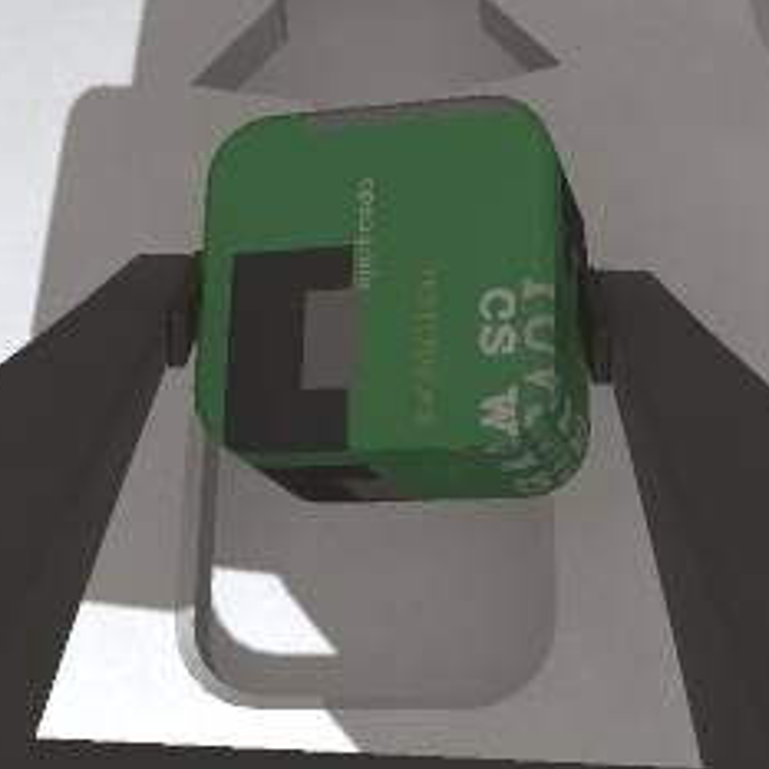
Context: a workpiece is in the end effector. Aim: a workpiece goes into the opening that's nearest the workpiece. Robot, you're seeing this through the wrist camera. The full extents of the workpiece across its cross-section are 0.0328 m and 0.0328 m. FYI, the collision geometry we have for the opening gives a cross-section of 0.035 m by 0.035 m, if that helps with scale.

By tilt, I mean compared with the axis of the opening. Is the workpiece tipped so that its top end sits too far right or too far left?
left
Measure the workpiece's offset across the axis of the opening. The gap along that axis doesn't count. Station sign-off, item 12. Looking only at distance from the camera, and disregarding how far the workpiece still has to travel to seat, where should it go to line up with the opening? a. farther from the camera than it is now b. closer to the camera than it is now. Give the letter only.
b
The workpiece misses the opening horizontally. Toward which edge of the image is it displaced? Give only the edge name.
right
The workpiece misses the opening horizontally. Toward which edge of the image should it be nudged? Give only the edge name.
left
